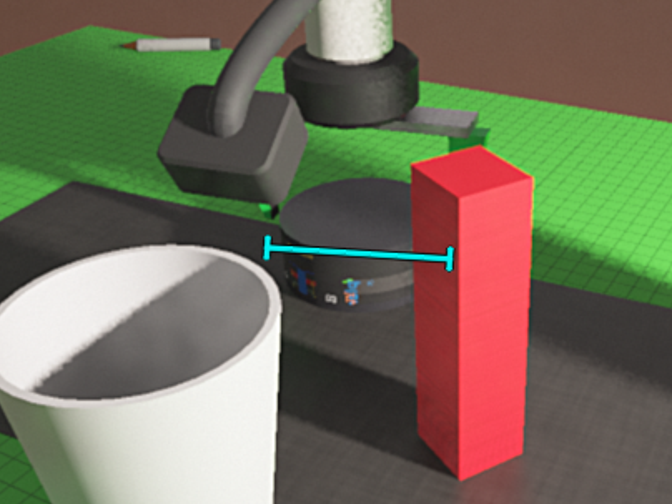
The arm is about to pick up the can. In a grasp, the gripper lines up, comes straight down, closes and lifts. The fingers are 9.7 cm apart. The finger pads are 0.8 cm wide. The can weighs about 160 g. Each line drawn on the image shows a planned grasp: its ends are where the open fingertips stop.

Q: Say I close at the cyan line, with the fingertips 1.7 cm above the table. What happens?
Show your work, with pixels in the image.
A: Open fingertips: [267, 247] and [449, 258]
Way in: clear.
The fingers overlap it by 1.8 cm from their tips.
Width at the pads: 8.2 cm
Once gripped, the pads press on it about 15° from head-on.
Weight: about 160 g
Center of mass: [362, 241], 1.2 cm horizontally from the middle of where it's gripped
The pads can hold that.
Answer: It's held firmly, and lifts cleanly.
